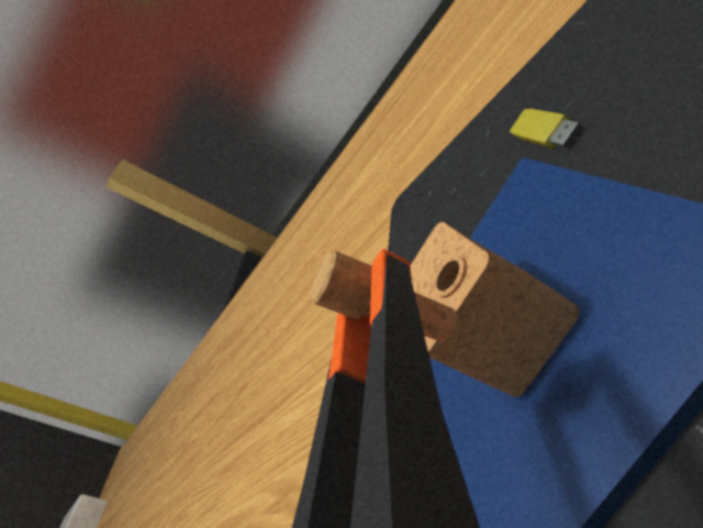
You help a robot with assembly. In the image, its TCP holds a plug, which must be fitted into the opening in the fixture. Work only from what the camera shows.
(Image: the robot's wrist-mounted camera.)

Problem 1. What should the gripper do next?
Swing the plug's rear end 5 deg toward the top of the picture and 6 deg nearer to the camera, pivoting on its tip. Move the plug 1.51 cm toward the top of the picture and 2.26 cm further from the camera. Then slide it straight in.
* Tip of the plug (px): (446, 324)
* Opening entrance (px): (447, 275)
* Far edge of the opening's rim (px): (439, 272)
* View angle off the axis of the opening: 60 deg
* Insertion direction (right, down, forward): [0.84, 0.43, 0.33]
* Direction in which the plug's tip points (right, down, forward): [0.90, 0.37, 0.23]
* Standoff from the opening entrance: 0.52 cm
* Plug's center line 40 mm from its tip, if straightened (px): (339, 271)
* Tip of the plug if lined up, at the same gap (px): (436, 269)
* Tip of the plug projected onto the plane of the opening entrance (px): (458, 331)
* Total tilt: 8 deg
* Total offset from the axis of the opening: 2.72 cm
